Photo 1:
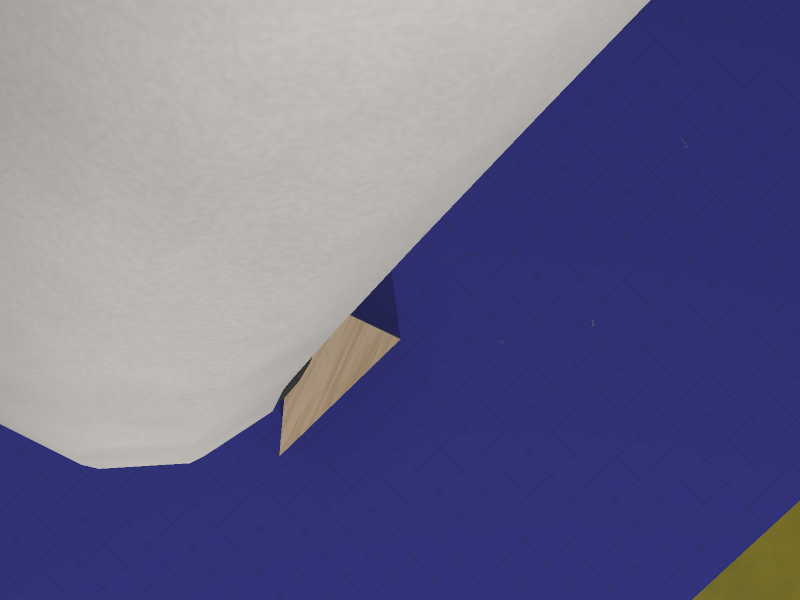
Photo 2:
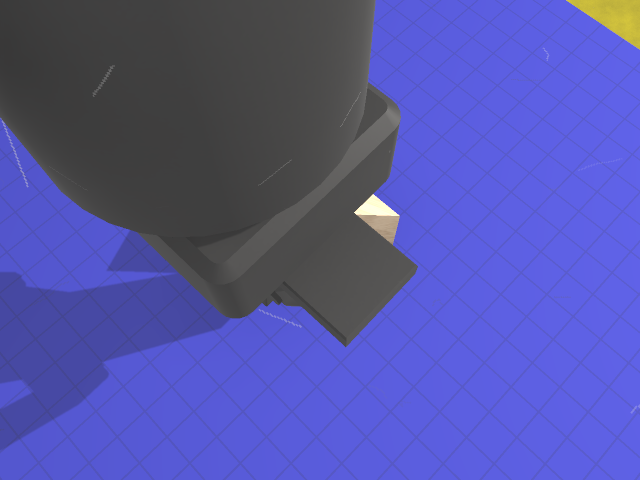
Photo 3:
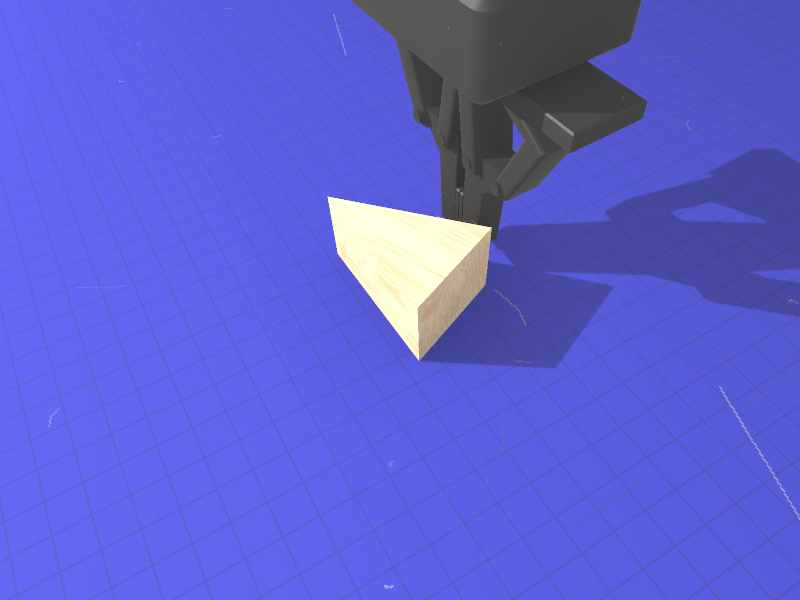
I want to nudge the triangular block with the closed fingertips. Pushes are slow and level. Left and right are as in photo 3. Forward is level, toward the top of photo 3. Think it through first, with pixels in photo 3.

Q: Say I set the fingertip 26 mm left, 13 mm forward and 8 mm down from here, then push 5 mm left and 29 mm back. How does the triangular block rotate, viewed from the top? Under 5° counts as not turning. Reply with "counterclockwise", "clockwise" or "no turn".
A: Center of mass: [411, 270]
Path: [401, 218] to [387, 272]
Looking along the push, its line passes 11 mm right of the center of mass.
Pushing on the right turns it counterclockwise.
Answer: counterclockwise
